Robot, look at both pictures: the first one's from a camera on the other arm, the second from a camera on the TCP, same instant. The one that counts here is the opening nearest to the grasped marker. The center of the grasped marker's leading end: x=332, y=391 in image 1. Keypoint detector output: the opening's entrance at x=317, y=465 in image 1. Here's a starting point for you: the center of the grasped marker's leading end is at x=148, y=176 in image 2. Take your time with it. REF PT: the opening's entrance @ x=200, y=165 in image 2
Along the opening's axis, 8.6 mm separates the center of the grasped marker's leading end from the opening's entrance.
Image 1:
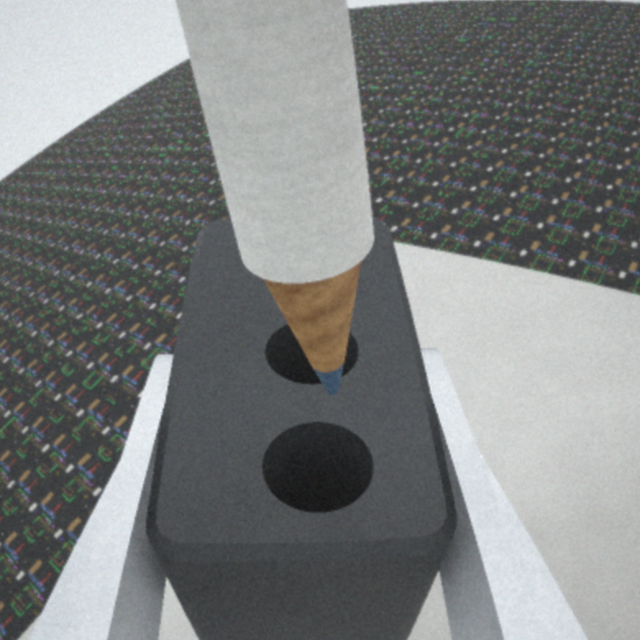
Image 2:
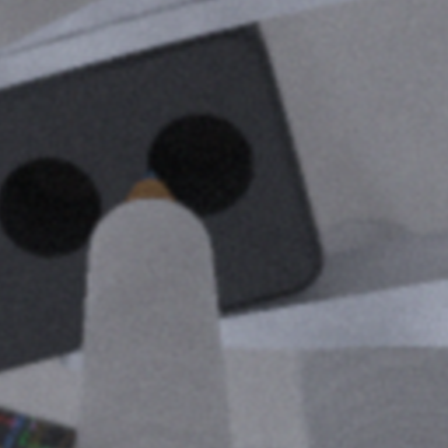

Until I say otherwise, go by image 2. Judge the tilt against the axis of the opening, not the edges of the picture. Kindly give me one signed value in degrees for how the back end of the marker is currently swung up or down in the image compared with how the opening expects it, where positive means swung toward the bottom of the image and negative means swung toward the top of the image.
+8°
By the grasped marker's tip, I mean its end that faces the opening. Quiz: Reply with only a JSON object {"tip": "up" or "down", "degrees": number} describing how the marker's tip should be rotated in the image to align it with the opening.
{"tip": "down", "degrees": 8}
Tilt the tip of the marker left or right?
Right
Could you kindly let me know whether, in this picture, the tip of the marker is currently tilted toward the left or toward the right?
The tip is tilted toward the left.
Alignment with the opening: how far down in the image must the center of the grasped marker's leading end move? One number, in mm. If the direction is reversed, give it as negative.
0.2
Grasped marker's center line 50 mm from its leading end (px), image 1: x=273, y=59
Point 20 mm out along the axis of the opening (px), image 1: x=319, y=375
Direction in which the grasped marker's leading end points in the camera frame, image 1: [0.15, 0.70, 0.70]
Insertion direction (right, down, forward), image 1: [0.02, 0.71, 0.70]
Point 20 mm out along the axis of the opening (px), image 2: x=200, y=199
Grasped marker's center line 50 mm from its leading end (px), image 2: x=152, y=337
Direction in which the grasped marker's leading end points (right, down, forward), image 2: [0.00, -0.61, 0.79]
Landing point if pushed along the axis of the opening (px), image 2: x=150, y=163
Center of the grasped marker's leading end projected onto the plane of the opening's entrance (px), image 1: x=331, y=426
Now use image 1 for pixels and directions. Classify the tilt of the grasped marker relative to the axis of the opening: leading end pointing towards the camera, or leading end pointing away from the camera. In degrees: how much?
Away, 1°
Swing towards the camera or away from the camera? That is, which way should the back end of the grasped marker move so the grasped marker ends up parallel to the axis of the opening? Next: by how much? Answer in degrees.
Away, 1°
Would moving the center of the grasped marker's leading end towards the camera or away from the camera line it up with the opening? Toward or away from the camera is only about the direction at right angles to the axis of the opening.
Towards
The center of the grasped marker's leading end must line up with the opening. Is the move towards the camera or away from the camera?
Towards
